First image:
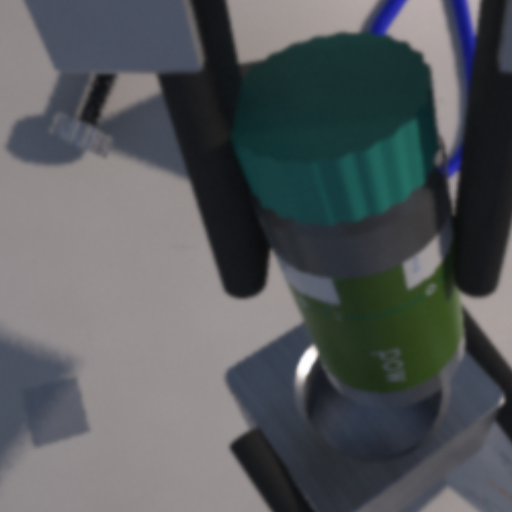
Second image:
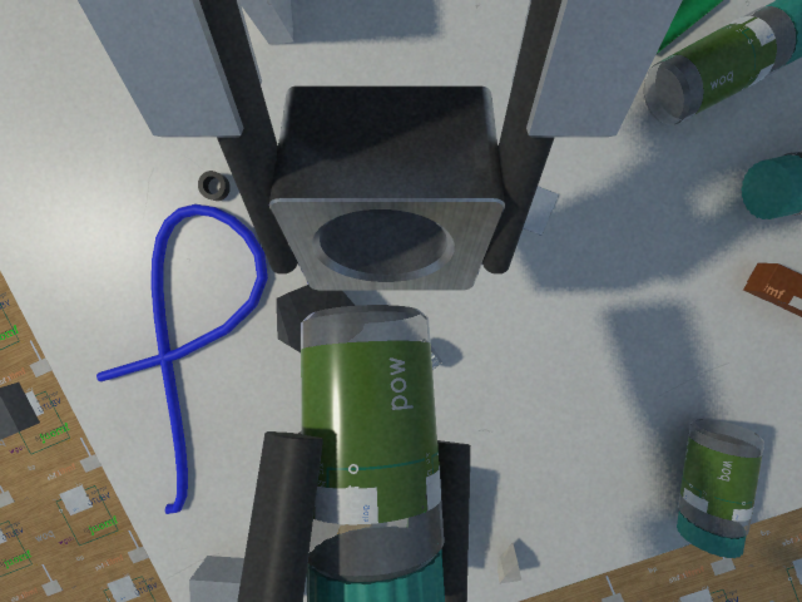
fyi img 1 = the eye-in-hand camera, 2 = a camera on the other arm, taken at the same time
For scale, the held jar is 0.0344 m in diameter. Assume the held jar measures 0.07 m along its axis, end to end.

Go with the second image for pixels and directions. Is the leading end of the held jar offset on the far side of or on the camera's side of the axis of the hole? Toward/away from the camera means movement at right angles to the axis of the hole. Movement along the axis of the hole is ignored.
camera's side
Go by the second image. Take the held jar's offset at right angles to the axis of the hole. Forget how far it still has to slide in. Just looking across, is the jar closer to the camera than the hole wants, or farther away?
closer
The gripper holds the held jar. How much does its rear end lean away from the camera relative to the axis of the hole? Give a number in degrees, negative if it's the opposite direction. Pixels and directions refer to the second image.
+12
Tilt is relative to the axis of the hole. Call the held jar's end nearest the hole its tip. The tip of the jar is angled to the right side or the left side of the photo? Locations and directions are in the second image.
It is angled to the left side.
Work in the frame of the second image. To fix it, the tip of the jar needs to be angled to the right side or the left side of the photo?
It needs to be angled to the right side.
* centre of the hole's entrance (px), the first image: [372, 387]
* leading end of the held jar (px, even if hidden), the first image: [393, 349]
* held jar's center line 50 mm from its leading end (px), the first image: [352, 193]
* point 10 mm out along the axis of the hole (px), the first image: [372, 371]
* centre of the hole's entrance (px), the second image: [383, 251]
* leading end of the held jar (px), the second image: [365, 315]
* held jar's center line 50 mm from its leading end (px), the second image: [373, 513]
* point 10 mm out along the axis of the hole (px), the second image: [383, 281]
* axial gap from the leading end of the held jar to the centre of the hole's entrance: 0.0215 m
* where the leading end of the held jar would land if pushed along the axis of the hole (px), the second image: [368, 246]
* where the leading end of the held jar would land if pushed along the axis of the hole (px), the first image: [392, 385]
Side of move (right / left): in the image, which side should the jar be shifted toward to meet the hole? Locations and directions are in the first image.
Left
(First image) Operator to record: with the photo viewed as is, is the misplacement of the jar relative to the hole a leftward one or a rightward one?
Rightward
